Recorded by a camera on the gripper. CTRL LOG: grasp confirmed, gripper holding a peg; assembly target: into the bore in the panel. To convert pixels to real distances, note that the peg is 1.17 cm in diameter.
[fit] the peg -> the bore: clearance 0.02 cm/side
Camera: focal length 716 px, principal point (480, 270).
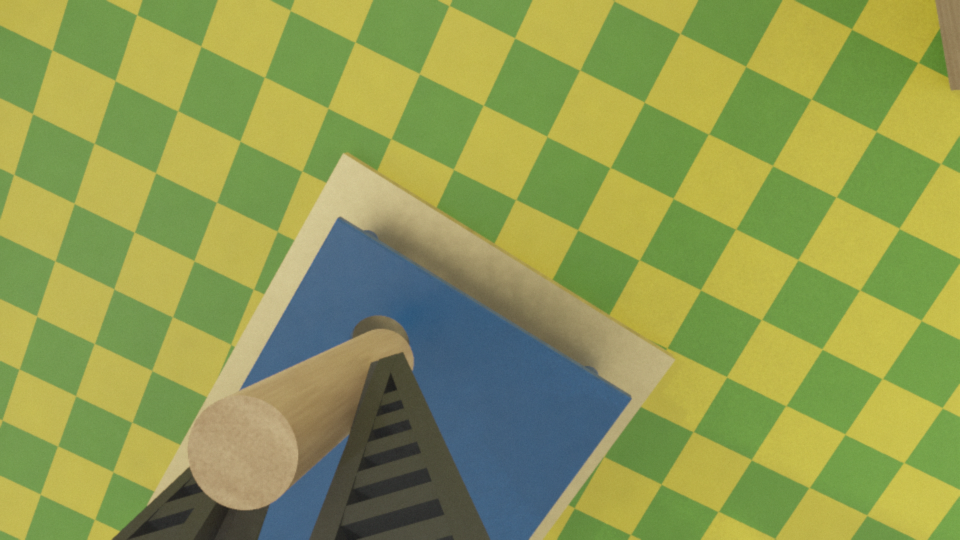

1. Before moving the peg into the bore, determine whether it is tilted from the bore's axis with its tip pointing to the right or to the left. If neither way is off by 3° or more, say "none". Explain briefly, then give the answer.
Tip at (381, 361)
50 mm back along its center line: (270, 434)
If it were straight, that would be at (288, 515)
The difference has a component of 15.6 px to the left
At about 8.75 px/mm, that's 15.6 / 8.75 = 1.8 mm
Its back end leans asin(1.8 / 50) = 2° that way, so its tip points to the right
Final answer: none
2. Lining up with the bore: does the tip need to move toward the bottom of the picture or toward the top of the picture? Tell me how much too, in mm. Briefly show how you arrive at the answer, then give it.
Tip at (381, 361), bore at (379, 344)
Gap along the axis ≈ 12.6 mm
Pushed straight in, it lands at (395, 339)
Its miss has a component of 6.0 px toward the top of the picture
Scale that way ≈ 4.82 px/mm
Offset = 6.0 / 4.82 = 1.2 mm
Final answer: 1.2 mm down
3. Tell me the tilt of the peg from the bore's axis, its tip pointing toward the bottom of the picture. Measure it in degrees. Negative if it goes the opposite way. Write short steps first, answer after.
Tip at (381, 361)
50 mm back along its center line: (270, 434)
If it were straight, that would be at (288, 515)
The difference has a component of 76.1 px toward the top of the picture
At about 8.18 px/mm, that's 76.1 / 8.18 = 9.3 mm
Its back end leans asin(9.3 / 50) = 11° that way, so its tip points toward the bottom of the picture
Final answer: +11
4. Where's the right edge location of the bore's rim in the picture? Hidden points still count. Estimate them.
(409, 345)
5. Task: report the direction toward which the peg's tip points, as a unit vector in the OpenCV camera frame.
[0.11, -0.04, 0.99]
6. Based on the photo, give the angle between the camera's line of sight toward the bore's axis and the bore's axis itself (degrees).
22
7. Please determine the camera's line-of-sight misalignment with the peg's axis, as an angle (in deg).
17
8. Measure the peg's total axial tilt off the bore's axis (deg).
11
